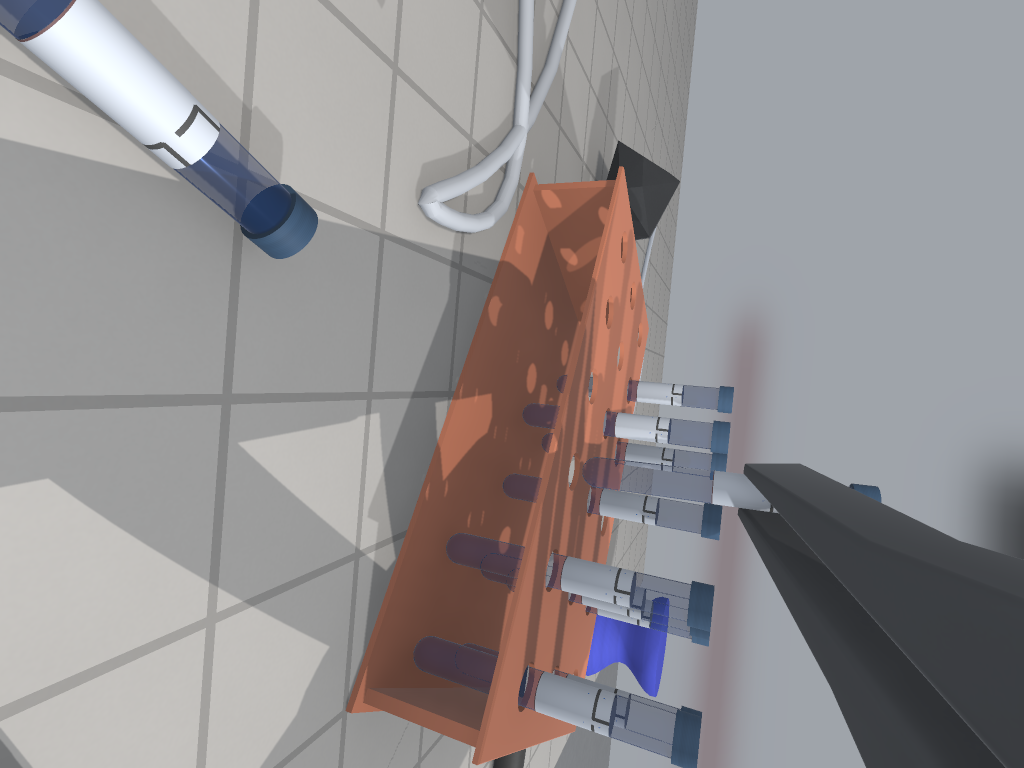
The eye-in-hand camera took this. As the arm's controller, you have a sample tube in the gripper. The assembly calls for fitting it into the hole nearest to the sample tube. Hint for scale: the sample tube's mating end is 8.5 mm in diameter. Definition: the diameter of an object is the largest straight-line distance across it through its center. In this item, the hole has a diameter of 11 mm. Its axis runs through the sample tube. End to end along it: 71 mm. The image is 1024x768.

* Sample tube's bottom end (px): (583, 470)
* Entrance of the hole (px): (574, 471)
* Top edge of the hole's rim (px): (577, 452)
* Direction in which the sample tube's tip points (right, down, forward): [-0.92, -0.06, 0.39]
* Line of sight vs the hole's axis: 75°
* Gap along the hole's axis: 1.7 mm
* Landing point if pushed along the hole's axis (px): (577, 469)
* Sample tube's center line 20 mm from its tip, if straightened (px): (654, 481)
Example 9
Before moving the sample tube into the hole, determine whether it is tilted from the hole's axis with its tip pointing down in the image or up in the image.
Down
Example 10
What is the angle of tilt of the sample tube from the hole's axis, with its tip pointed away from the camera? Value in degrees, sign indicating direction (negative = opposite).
1
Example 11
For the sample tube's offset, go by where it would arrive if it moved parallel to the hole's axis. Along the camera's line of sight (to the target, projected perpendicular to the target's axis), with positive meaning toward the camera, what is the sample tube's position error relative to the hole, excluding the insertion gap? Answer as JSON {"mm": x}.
{"mm": -2.7}
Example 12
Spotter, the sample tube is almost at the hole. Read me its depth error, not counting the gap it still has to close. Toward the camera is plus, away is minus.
-2.7 mm
